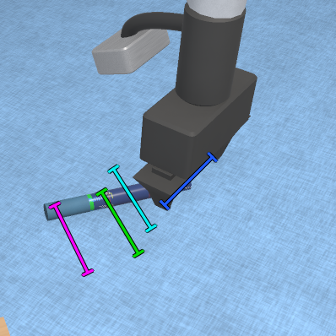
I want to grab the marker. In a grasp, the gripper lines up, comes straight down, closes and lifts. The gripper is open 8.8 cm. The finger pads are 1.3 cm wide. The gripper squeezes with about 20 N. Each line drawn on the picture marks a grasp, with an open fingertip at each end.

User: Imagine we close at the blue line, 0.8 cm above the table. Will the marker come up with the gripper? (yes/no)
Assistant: no
